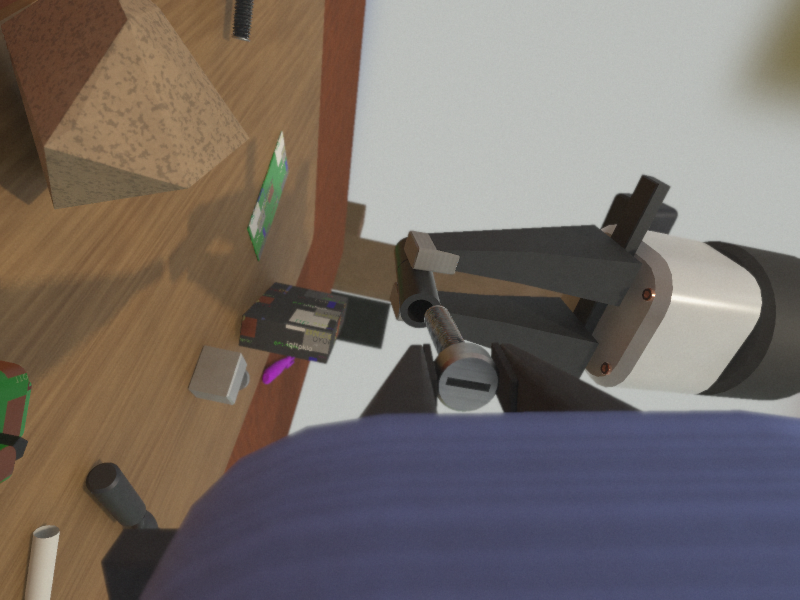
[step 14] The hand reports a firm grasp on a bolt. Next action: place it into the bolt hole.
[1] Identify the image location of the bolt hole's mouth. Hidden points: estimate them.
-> (420, 311)

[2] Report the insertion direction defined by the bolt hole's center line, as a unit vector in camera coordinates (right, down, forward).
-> [-0.05, -0.51, 0.86]

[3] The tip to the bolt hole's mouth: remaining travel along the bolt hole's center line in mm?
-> 11.5 mm

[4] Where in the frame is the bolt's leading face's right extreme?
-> (449, 314)

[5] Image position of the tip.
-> (436, 317)

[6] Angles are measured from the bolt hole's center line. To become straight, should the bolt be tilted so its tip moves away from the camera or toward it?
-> It should be tilted so its tip moves toward the camera.

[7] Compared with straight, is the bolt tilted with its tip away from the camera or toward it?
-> It's tilted with its tip away from the camera.

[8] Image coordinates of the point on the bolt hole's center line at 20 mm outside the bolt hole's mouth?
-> (426, 347)

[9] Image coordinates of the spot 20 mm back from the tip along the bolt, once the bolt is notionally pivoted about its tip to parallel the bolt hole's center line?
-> (445, 357)

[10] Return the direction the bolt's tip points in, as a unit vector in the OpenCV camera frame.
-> [-0.11, -0.34, 0.93]

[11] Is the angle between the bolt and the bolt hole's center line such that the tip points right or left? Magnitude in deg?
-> 5° left

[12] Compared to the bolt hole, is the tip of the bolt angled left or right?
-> Left.

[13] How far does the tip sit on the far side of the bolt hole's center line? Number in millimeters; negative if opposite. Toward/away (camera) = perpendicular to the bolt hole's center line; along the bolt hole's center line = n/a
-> -4.2

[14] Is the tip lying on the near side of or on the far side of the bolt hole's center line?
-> near side

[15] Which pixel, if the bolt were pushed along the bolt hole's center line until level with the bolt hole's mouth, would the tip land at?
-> (432, 297)

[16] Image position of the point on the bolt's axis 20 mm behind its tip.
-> (450, 345)
